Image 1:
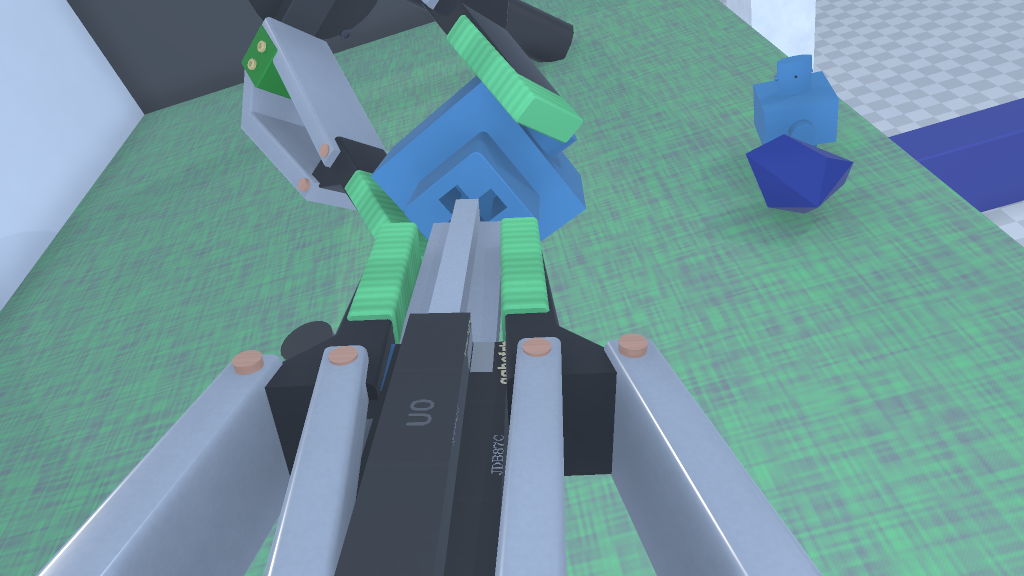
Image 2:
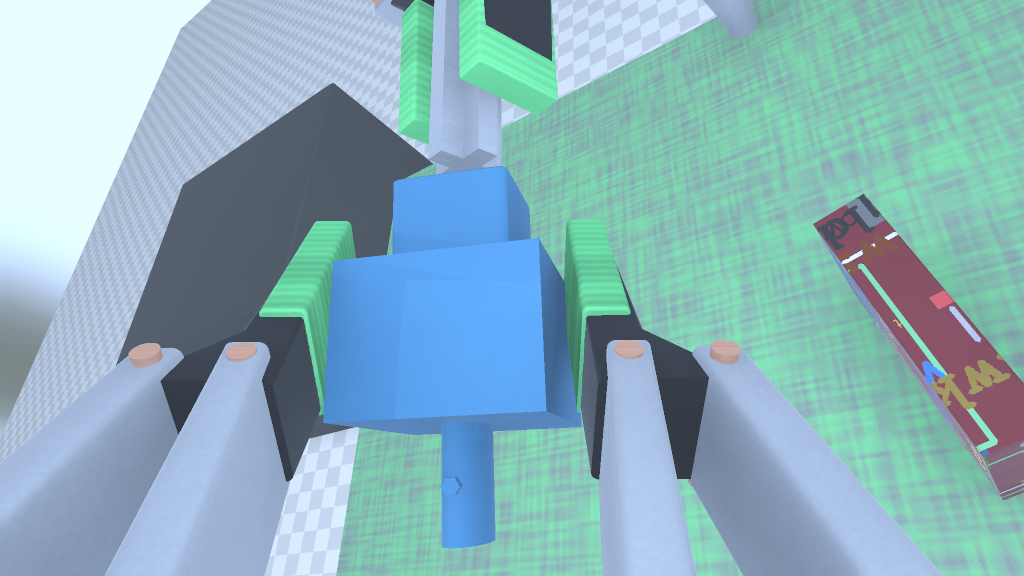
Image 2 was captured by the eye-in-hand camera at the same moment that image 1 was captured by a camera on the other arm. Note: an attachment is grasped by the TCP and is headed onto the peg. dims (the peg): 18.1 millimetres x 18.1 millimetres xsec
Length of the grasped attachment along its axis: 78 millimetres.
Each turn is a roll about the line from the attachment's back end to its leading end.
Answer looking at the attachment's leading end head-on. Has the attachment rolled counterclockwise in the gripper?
No

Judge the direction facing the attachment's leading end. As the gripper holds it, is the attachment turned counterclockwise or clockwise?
Clockwise

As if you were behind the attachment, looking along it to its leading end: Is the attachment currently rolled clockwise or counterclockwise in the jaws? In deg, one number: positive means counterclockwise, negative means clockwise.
13
